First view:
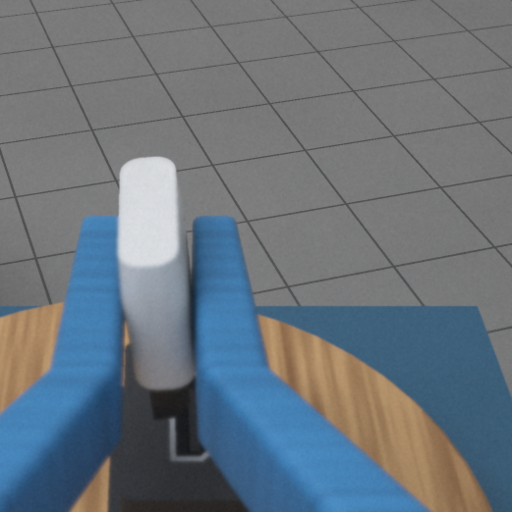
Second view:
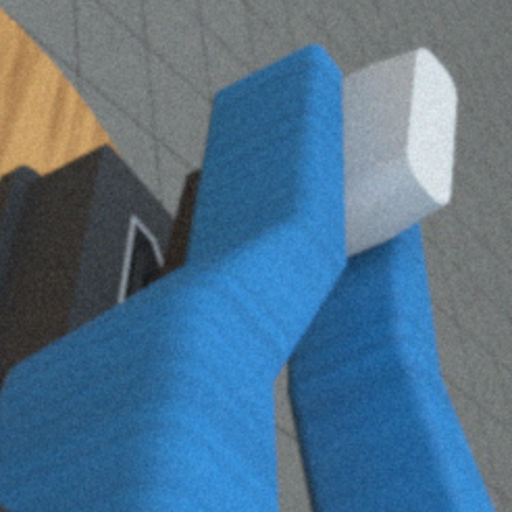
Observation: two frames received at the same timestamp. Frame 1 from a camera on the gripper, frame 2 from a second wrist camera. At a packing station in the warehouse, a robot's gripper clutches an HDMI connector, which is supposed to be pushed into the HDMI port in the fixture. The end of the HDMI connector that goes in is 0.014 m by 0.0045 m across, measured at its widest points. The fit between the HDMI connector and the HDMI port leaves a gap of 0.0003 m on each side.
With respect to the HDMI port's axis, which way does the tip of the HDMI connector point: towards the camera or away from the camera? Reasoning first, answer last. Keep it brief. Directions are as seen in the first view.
If it were straight, the HDMI connector would be seen about 47° from end-on
It's seen about 38° from end-on
Its back end leans 47 - 38 = 9° towards the camera, so its tip points away from the camera
Answer: away

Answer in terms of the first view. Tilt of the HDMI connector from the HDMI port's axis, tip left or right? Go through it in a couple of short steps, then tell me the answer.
Tip at (171, 373)
20 mm back along its center line: (156, 266)
If it were straight, that would be at (172, 248)
The difference has a component of 15.9 px left
At about 8.55 px/mm, that's 15.9 / 8.55 = 1.9 mm
Its back end leans asin(1.9 / 20) = 5° that way, so its tip points right
Answer: right

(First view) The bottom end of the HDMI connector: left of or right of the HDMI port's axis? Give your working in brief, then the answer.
Tip at (171, 373), HDMI port at (194, 414)
Gap along the axis ≈ 7.3 mm
Pushed straight in, it lands at (170, 415)
Its miss has a component of 23.3 px left
Scale that way ≈ 7.66 px/mm
Offset = 23.3 / 7.66 = 3.0 mm
Answer: left

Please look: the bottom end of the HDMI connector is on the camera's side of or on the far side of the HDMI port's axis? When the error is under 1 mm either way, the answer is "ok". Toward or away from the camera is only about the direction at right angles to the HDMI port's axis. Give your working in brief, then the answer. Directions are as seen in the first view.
The first view: tip at (171, 373), HDMI port at (194, 414)
The second view: tip at (185, 239), HDMI port at (142, 287)
Let g be the gap along the axis, d the offset away from the first view's camera, and s the offset to the right in the first view
s ≈ -3.0 mm
In the first view it looks 4.9 mm out along the axis: 0.7 g + 0.71 d + 0.01 s = 4.9
In the second view it looks -2.4 mm across the axis (down is positive): -0.56 d + 0.83 s = -2.4
Solving: g = 7.2 mm, d = -0.2 mm
Answer: ok

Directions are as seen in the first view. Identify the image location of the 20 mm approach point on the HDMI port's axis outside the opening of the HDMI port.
(197, 295)

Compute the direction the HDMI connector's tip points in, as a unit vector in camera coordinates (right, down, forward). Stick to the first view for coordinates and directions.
[0.10, 0.76, 0.64]

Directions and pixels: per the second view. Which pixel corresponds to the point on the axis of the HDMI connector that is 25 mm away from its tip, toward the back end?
(394, 141)

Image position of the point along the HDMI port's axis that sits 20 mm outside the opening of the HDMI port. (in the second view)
(312, 206)

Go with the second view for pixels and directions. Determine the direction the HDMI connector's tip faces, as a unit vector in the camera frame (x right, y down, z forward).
[-0.79, 0.43, 0.44]

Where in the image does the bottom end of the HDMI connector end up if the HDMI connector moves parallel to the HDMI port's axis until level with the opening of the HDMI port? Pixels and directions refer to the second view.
(124, 268)

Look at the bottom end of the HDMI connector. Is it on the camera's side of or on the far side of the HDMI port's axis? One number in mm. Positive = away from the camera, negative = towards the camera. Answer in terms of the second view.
-1.9

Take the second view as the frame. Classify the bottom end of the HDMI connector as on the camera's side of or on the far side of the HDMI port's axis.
camera's side
